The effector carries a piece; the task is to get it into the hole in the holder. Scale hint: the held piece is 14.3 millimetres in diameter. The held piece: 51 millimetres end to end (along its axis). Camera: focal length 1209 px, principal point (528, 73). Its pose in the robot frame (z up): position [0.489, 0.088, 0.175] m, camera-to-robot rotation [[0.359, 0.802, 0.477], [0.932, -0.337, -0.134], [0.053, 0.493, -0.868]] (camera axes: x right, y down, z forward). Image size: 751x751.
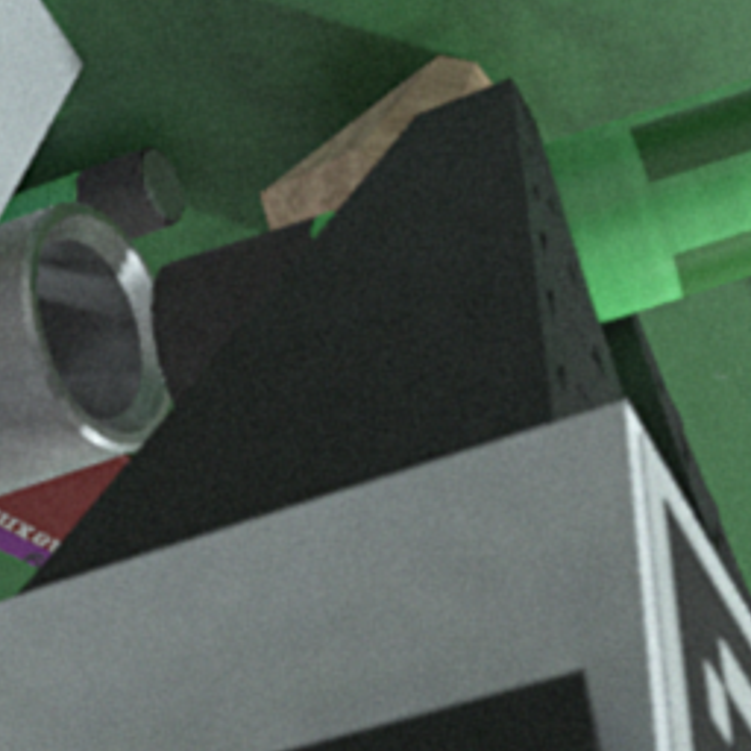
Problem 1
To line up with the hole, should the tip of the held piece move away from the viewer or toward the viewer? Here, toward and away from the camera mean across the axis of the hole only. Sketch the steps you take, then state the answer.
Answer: Leading end at (187, 353), hole at (107, 321)
Gap along the axis ≈ 6.4 mm
Pushed straight in, it lands at (114, 378)
Its miss has a component of 9.7 px toward the viewer
Scale that way ≈ 6.72 px/mm
Offset = 9.7 / 6.72 = 1.4 mm
Final answer: away
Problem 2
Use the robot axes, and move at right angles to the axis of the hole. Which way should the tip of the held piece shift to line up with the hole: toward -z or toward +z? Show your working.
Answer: Move toward the bottom of the picture ≈ -4.4 mm, along [0.82, 0.00, 0.57]
Move away from the viewer ≈ 1.4 mm, along [0.57, 0.00, -0.82]
z: -4.4 × 0.57 + 1.4 × -0.82 = -3.7 mm
Final answer: -z
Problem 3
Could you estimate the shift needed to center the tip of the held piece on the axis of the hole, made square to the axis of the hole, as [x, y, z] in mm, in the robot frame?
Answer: [-2.8, 0.0, -3.7]
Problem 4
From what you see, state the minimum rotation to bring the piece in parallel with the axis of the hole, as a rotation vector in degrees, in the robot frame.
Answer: [5, 0, 5]
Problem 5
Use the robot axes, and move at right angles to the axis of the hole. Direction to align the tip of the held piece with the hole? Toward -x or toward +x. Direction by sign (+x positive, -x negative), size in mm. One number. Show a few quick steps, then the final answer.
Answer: Move toward the bottom of the picture ≈ -4.4 mm, along [0.82, 0.00, 0.57]
Move away from the viewer ≈ 1.4 mm, along [0.57, 0.00, -0.82]
x: -4.4 × 0.82 + 1.4 × 0.57 = -2.8 mm
Final answer: -2.8
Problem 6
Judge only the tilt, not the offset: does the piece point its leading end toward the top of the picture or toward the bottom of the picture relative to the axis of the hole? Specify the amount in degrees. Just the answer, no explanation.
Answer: up, 2 deg
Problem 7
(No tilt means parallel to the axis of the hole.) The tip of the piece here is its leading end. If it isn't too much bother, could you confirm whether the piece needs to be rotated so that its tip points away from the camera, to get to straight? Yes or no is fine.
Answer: Yes
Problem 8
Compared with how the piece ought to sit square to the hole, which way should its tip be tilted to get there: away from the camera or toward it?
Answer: Away from the camera
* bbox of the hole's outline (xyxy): [50, 233, 158, 413]
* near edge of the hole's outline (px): (57, 336)
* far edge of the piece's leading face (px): (215, 341)
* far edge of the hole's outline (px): (150, 308)
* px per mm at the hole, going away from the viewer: 6.6
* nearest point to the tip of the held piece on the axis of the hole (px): (179, 296)
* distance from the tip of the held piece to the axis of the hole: 4.6 mm
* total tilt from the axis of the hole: 7 deg
